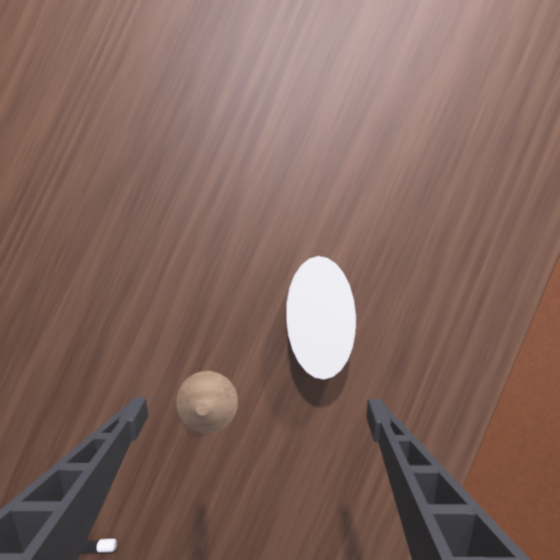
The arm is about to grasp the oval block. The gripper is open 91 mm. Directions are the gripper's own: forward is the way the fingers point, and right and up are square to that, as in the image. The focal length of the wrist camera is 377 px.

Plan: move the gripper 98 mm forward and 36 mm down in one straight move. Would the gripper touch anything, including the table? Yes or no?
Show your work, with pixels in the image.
Path of the gripper's tip: [257, 407] to [266, 361]
Height above the table: 131 mm to 27 mm
After 95 mm, a finger hits the oval block at [340, 370].
Answer: Yes

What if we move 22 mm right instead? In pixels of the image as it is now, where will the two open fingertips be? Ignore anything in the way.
[201, 407] and [421, 408]

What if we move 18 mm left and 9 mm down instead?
[107, 423] and [322, 425]

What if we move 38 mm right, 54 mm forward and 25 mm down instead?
[250, 383] and [409, 384]

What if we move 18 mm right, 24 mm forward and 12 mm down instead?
[203, 397] and [391, 398]
